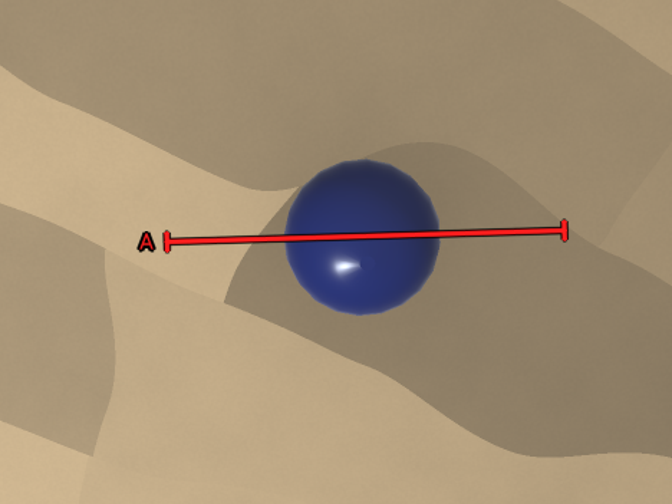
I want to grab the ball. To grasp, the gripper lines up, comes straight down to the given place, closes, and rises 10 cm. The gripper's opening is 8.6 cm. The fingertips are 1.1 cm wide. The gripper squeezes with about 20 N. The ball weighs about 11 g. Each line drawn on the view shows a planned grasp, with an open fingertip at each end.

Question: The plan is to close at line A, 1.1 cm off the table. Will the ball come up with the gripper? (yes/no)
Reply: yes
